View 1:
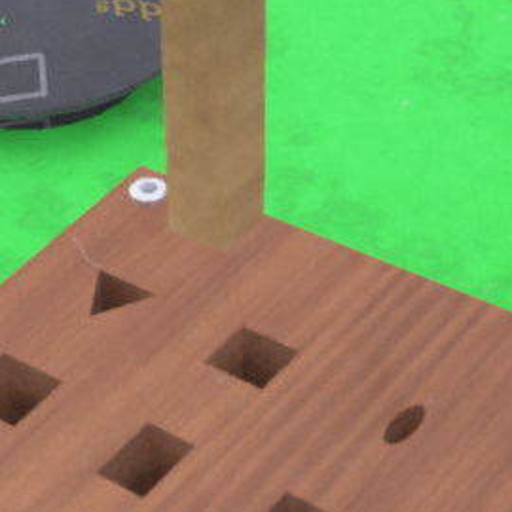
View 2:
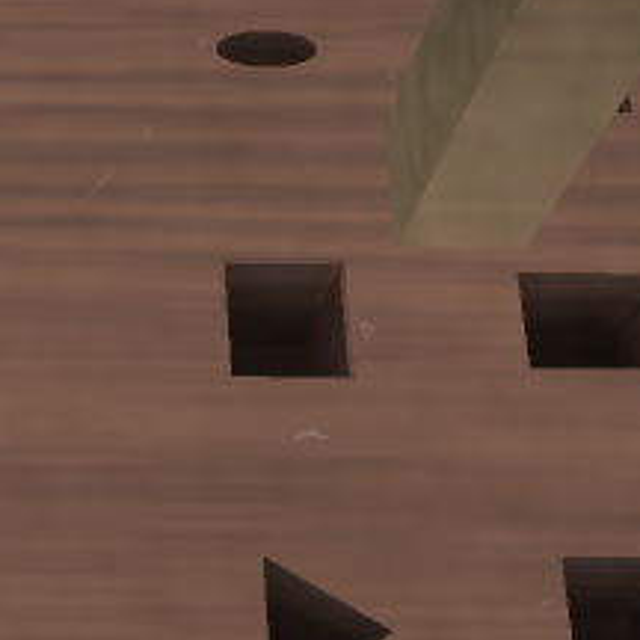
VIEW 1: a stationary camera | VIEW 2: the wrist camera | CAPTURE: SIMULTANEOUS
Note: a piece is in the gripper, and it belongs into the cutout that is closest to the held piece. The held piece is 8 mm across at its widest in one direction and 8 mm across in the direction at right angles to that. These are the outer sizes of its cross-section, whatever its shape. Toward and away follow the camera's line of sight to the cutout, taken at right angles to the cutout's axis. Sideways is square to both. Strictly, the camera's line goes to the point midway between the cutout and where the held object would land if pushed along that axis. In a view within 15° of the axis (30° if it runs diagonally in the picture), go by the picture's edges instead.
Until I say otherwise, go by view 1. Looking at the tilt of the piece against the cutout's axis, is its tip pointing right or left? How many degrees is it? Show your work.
Tip at (216, 224)
30 mm back along its center line: (213, 5)
If it were straight, that would be at (213, 5)
The difference has a component of 0.0 px right
At about 9.55 px/mm, that's 0.0 / 9.55 = 0.0 mm
Its top leans asin(0.0 / 30) = 0° that way
=> 0°
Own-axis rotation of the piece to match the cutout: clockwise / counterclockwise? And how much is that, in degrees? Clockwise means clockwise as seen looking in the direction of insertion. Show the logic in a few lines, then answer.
Across its tip, its midline runs from (188, 212) to (245, 235)
Matched to the cutout, that would run from (188, 212) to (245, 235)
So it's rolled about 0°
=> 0°
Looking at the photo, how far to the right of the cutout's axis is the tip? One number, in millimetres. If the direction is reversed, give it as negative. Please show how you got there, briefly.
Tip at (216, 224), cutout at (251, 355)
Gap along the axis ≈ 26.3 mm
Pushed straight in, it lands at (218, 384)
Its miss has a component of 33.1 px left
Scale that way ≈ 7.96 px/mm
Offset = 33.1 / 7.96 = 4.2 mm
=> -4.2
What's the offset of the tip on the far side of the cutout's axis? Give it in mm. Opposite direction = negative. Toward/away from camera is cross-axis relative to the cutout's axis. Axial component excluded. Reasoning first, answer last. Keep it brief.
View 1: tip at (216, 224), cutout at (251, 355)
View 2: tip at (453, 187), cutout at (286, 318)
Let g be the gap along the axis, d the offset away from view 1's camera, and s the offset to the right in view 1
s ≈ -4.2 mm
In view 1 it looks 15.5 mm out along the axis: 0.73 g + 0.68 d + 0.01 s = 15.5
In view 2 it looks 11.6 mm out along the axis: 0.35 g - 0.81 d + 0.47 s = 11.6
Solving: g = 26.3 mm, d = -5.4 mm
=> -5.4
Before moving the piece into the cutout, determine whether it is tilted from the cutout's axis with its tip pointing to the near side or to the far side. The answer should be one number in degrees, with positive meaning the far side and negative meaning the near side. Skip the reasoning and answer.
0
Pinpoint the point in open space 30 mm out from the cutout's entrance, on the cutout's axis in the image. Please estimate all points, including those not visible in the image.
(252, 169)
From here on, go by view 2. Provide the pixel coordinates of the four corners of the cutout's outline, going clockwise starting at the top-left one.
(224, 261), (340, 262), (350, 376), (231, 375)
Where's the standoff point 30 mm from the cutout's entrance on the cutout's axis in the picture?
(352, 158)
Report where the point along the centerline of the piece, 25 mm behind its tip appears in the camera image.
(550, 5)
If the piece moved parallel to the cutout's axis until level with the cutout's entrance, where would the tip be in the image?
(380, 322)
